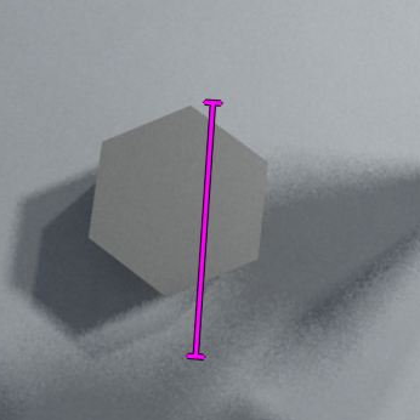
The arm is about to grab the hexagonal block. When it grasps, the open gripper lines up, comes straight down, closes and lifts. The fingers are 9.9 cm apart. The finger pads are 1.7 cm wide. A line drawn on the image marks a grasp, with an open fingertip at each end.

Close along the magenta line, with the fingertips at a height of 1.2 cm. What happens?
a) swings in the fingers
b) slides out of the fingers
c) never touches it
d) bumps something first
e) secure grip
e
